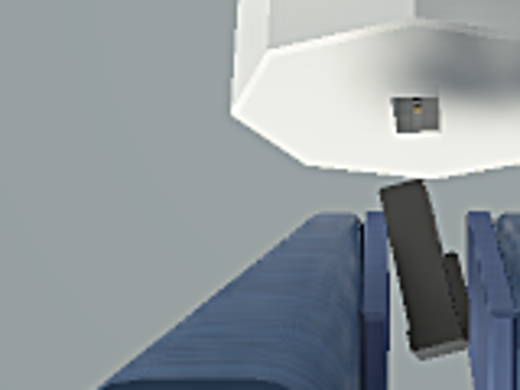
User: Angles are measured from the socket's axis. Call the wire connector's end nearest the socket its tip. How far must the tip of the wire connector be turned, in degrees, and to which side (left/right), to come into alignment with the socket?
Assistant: 12 degrees, right
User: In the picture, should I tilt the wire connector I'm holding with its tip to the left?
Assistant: No
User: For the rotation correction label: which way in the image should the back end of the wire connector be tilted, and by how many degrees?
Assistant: Left, 12°
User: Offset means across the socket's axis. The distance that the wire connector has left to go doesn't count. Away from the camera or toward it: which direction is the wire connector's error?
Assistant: Toward the camera.
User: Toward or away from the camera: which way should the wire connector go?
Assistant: Away from the camera
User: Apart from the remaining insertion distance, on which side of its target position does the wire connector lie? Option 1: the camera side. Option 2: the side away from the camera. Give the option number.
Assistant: 1
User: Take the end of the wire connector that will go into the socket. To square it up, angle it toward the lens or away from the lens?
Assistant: Away from the lens
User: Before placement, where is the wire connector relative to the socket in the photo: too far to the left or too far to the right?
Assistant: It's too far to the left.
